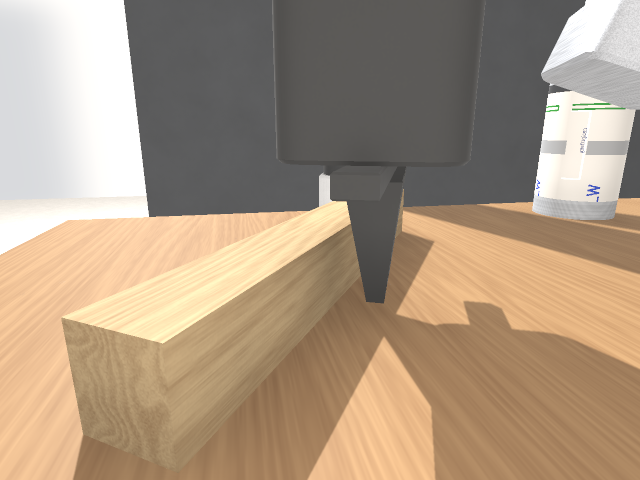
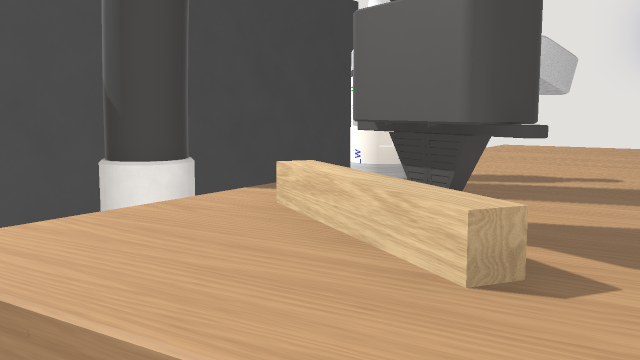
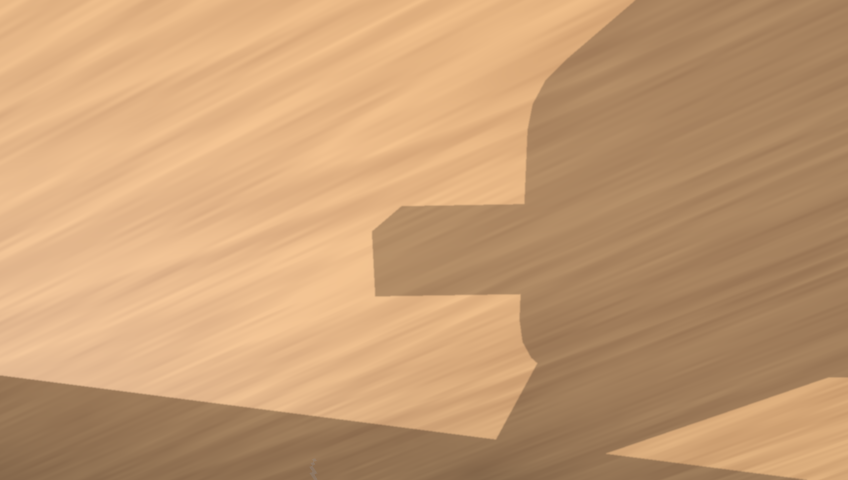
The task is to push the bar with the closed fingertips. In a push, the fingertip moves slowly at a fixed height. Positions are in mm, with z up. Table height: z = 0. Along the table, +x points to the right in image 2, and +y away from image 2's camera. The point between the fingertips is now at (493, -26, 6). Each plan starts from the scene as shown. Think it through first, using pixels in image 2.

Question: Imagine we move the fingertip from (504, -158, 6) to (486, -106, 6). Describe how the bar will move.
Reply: Center of mass: (364, 203)
Path: (543, 298) to (453, 259)
The line of the push goes through the center of mass.
That leaves almost no lever to turn it.
Answer: It slides along with almost no turn.

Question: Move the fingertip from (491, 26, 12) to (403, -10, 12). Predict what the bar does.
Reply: Center of mass: (364, 203)
Path: (416, 197) to (273, 206)
Looking along the push, its line passes 26 mm right of the center of mass.
Pushing on the right turns it counterclockwise.
Answer: It slides, and turns counterclockwise by about 30° (seen from above).

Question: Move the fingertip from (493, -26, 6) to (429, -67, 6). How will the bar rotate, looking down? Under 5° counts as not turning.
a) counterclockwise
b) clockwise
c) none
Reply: Center of mass: (364, 203)
Path: (434, 222) to (317, 238)
Looking along the push, its line passes 28 mm left of the center of mass.
Pushing on the left turns it clockwise.
Answer: b
